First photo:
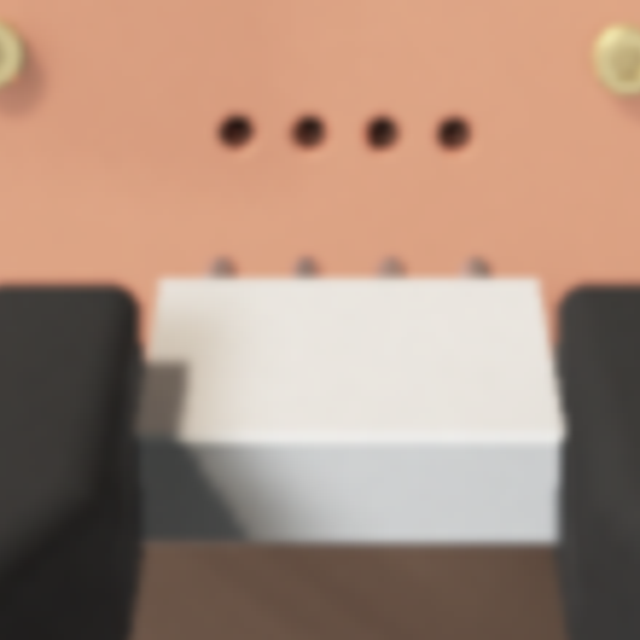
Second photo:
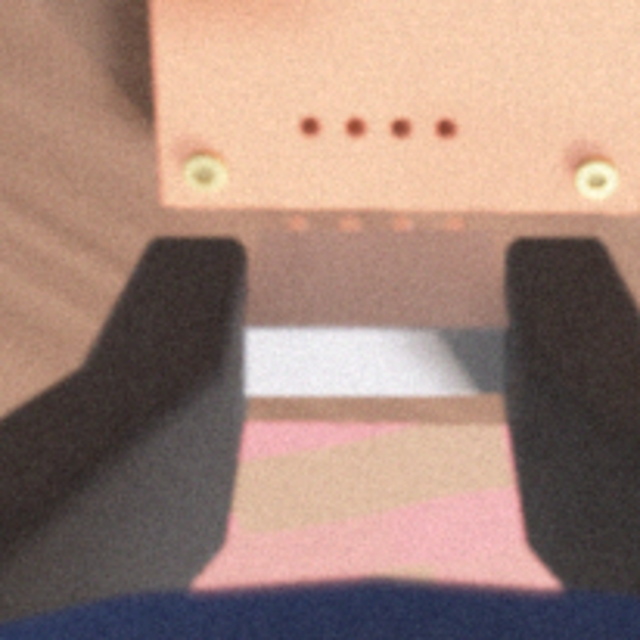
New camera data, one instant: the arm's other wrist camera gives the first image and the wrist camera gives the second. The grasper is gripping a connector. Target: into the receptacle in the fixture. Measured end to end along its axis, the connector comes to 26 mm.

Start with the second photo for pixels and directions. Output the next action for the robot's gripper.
Swing the connector's rear end 10 degrees further from the camera, pivoting on its leading end. Shift the connector 3.4 mm further from the camera. Then slide it straight in.
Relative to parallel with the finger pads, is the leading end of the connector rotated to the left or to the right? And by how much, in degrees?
0 degrees
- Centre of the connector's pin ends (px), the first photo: (349, 271)
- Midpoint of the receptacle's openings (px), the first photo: (346, 135)
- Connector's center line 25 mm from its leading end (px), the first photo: (349, 482)
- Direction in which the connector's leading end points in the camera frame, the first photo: [0.00, -0.22, 0.97]
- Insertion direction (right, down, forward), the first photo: [-0.01, -0.05, 1.00]
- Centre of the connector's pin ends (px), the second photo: (375, 225)
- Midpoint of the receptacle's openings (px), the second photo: (377, 128)
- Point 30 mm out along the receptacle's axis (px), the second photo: (375, 293)
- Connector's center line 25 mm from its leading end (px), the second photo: (375, 356)
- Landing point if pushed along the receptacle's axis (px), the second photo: (377, 101)
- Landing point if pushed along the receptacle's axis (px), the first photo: (346, 183)
